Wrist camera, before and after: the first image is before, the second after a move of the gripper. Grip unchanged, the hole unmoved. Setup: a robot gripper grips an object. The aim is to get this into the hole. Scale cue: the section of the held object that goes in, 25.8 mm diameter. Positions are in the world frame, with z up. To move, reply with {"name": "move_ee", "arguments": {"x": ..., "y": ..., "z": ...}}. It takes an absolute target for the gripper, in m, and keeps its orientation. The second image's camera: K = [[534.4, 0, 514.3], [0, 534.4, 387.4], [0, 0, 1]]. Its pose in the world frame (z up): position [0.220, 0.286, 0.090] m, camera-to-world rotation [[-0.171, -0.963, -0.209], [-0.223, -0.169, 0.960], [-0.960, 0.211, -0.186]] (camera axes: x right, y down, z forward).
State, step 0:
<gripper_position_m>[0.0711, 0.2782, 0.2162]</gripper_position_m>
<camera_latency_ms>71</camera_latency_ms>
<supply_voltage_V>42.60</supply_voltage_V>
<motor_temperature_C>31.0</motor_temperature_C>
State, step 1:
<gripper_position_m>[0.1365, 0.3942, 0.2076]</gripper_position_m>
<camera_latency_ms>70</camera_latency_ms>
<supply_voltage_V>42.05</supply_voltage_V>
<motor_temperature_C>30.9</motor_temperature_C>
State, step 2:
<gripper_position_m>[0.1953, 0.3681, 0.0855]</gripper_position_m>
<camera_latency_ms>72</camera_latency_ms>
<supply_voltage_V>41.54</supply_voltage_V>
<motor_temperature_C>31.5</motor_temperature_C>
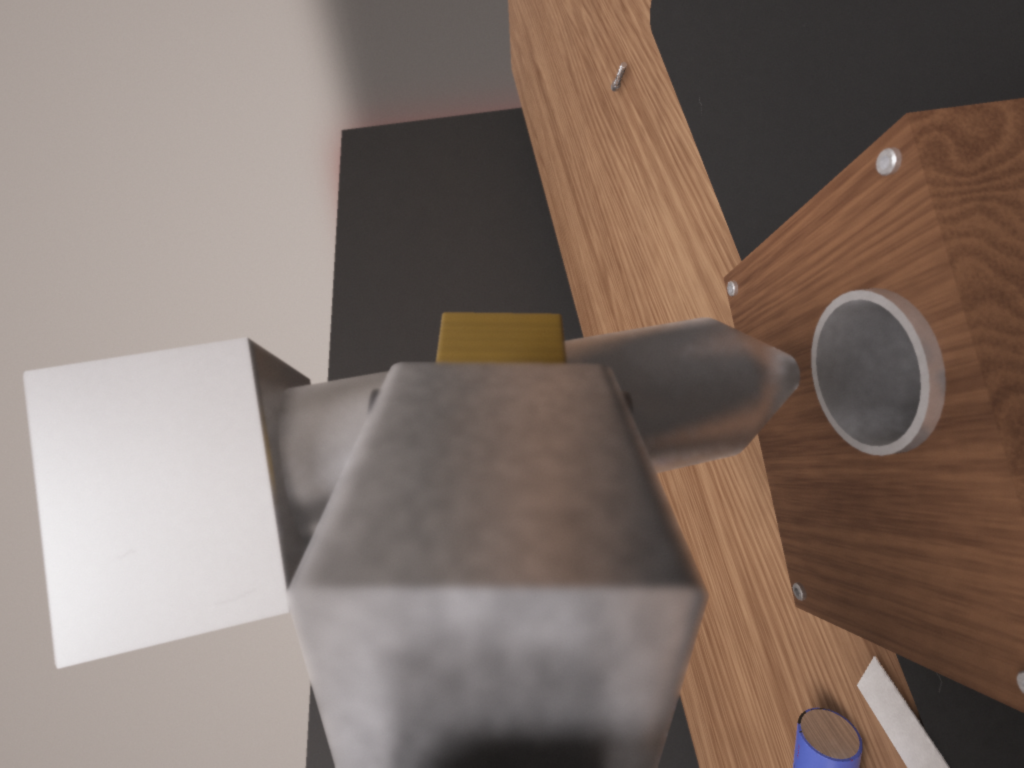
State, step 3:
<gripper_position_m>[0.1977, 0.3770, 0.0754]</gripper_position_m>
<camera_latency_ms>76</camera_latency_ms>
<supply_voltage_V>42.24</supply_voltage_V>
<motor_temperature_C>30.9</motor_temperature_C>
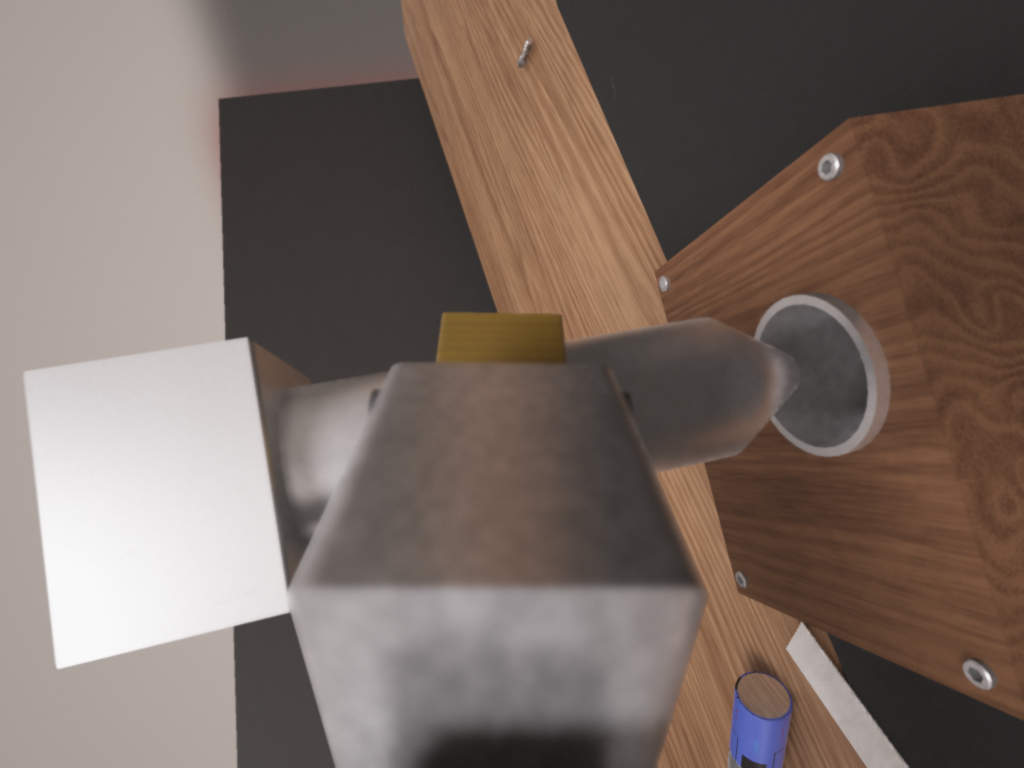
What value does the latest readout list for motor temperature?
30.9 C

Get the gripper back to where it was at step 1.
{"name": "move_ee", "arguments": {"x": 0.1365, "y": 0.3942, "z": 0.2076}}

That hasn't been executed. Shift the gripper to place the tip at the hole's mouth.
{"name": "move_ee", "arguments": {"x": 0.1944, "y": 0.3818, "z": 0.0671}}
